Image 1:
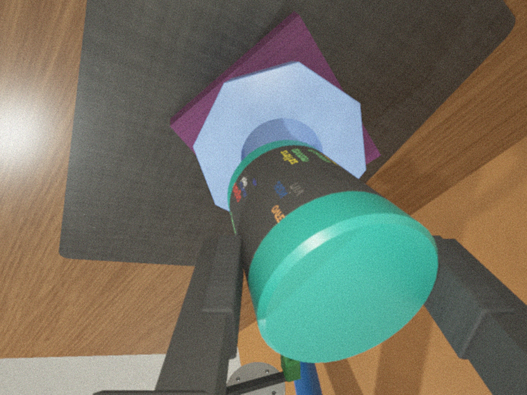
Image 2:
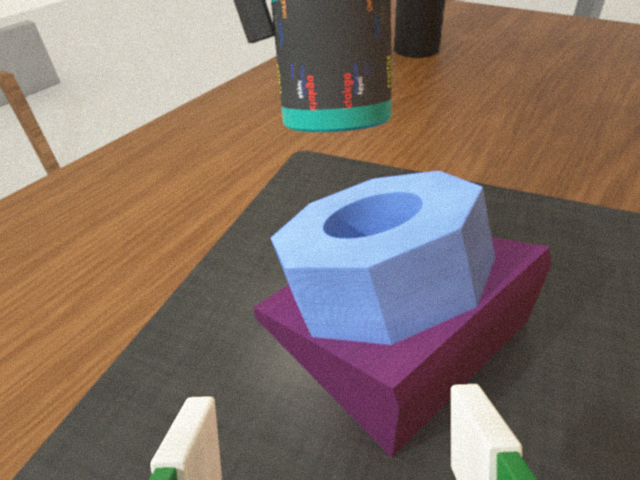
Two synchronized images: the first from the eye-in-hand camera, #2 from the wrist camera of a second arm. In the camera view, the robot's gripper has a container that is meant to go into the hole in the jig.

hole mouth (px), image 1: (282, 160)
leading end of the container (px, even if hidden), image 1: (281, 192)
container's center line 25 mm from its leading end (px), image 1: (296, 214)
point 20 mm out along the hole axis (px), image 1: (283, 169)
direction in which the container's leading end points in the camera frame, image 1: [-0.23, -0.44, 0.87]
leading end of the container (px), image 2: (337, 122)
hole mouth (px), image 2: (371, 213)
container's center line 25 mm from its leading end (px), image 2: (334, 76)
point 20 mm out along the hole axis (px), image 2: (363, 184)
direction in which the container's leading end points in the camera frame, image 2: [0.07, 0.91, 0.40]
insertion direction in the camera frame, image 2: [0.30, 0.87, 0.39]
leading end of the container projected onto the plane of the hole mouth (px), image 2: (364, 214)
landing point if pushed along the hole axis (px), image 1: (276, 157)
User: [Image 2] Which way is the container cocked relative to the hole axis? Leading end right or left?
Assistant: left
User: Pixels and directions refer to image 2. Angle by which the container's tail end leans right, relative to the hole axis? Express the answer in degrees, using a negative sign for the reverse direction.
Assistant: 13
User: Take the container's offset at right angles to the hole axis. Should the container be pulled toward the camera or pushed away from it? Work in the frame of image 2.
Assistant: pulled
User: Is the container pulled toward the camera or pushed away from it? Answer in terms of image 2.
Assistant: pushed
